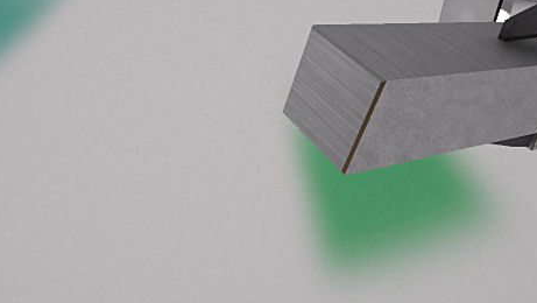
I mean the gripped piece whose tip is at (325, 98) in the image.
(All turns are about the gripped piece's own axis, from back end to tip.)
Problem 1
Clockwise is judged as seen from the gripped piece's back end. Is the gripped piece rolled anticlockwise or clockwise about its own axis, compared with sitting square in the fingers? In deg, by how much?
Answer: Anticlockwise, 6 degrees
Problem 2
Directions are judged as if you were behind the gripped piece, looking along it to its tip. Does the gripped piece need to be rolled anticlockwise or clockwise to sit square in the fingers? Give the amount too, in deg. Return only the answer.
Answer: Clockwise, 6 degrees
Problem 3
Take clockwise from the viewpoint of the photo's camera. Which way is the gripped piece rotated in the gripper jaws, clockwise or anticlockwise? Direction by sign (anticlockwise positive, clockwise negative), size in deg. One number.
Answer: -6
